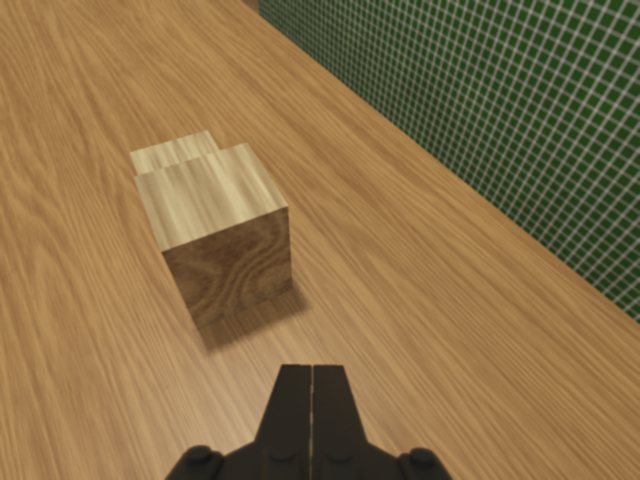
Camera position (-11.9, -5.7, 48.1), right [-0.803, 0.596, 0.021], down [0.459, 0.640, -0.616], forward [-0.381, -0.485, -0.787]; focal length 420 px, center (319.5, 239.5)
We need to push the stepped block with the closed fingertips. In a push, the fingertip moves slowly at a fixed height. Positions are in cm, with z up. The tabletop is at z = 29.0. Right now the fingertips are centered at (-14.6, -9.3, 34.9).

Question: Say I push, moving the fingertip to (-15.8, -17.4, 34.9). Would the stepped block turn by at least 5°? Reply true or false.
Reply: false

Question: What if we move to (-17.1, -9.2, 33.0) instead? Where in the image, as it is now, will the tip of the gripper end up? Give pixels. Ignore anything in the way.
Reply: (366, 365)

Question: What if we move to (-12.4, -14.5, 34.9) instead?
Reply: (175, 304)

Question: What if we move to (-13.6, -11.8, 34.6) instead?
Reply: (245, 345)

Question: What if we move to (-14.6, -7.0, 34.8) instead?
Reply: (358, 449)
